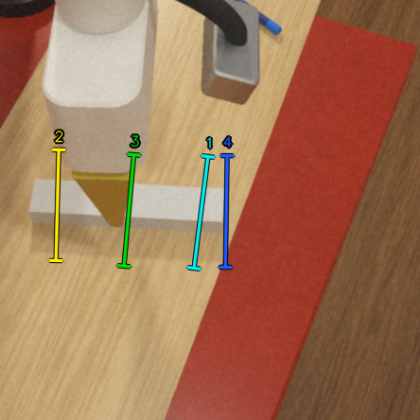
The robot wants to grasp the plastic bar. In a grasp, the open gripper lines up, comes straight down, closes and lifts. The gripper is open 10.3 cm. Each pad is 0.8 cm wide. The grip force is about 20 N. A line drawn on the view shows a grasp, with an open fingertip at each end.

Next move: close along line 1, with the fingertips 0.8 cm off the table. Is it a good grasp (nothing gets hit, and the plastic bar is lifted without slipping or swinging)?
Yes.
